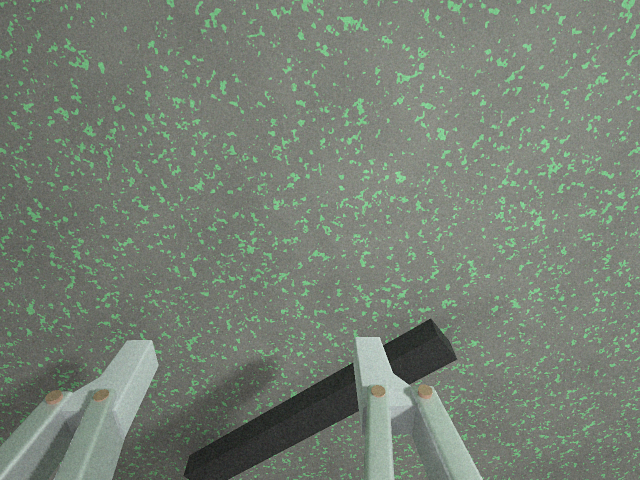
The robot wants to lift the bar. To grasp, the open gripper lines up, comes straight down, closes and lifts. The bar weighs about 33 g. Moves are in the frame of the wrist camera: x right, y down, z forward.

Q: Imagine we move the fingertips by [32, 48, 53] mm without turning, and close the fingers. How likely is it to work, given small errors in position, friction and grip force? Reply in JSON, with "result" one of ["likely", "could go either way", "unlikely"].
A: {"result": "could go either way"}

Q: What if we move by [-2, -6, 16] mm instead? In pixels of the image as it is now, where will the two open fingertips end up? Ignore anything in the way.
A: [166, 328] and [346, 325]

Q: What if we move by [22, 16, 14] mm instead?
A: [220, 380] and [401, 377]

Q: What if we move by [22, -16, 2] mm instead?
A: [212, 312] and [407, 310]
